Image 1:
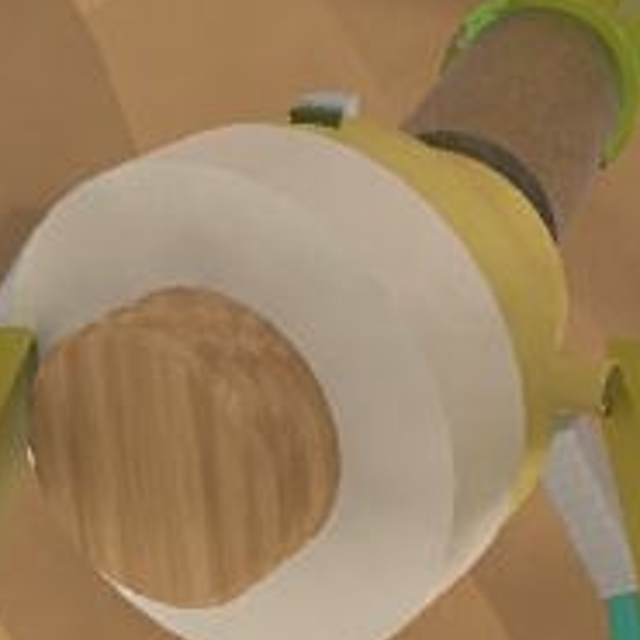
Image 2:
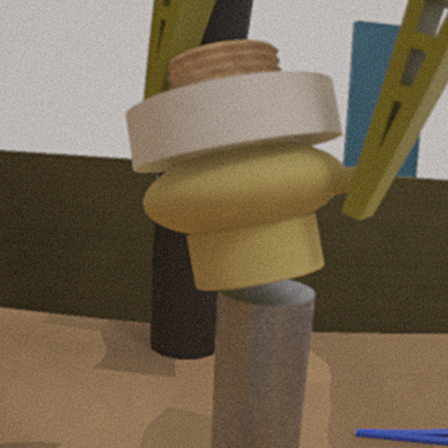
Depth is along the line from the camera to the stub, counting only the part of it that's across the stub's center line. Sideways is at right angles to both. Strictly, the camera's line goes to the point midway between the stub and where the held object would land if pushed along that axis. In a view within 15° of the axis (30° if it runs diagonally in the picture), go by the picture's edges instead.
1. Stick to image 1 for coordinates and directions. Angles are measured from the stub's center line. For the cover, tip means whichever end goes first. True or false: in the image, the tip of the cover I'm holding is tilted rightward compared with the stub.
True

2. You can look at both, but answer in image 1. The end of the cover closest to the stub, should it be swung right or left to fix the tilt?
It should be swung left.

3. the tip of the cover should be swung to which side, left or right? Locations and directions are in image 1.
left

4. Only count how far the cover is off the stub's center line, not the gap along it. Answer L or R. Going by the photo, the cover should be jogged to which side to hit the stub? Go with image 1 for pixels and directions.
L

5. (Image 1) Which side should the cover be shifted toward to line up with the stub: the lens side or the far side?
the lens side

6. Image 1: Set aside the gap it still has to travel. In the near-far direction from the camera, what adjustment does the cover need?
Move it nearer the camera.
